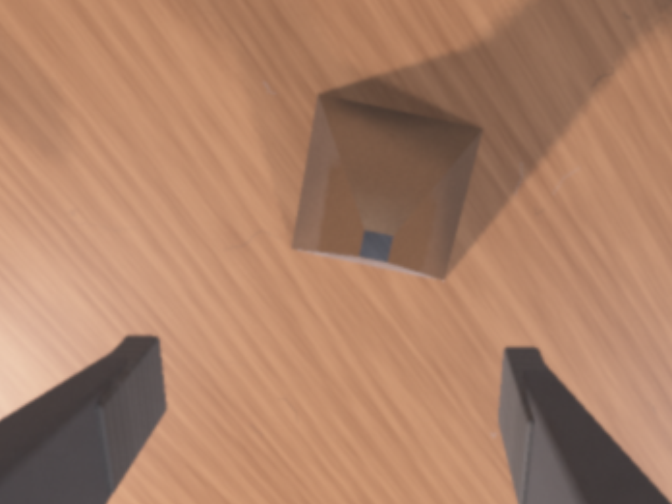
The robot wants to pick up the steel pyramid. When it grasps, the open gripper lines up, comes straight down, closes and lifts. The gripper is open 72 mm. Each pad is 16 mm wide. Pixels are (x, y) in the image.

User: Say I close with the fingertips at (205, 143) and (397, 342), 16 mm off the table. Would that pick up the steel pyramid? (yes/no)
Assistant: no
